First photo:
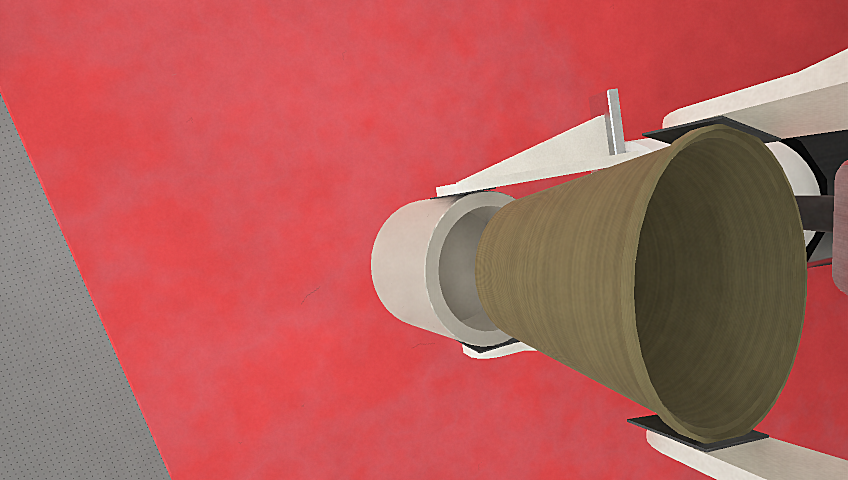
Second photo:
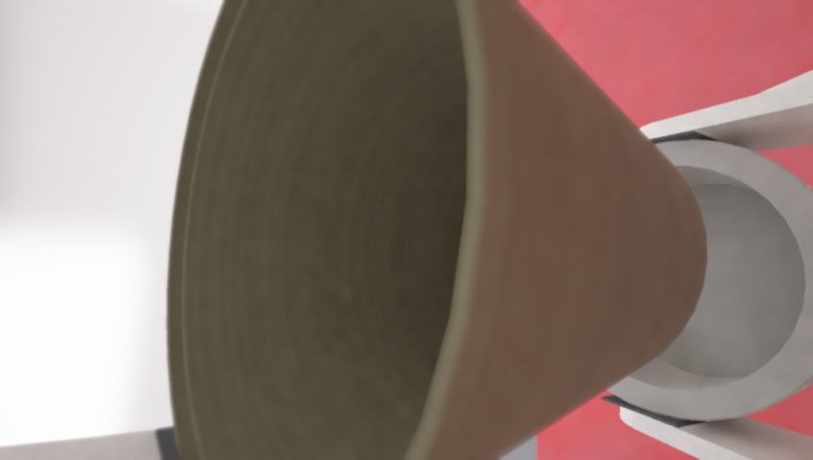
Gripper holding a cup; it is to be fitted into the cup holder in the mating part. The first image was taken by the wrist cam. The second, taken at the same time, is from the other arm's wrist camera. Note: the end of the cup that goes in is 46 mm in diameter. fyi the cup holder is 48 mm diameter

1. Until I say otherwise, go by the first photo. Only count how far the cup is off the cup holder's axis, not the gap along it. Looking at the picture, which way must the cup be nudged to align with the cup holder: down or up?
Down

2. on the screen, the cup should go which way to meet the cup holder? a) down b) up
a

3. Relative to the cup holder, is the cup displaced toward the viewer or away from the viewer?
Toward the viewer
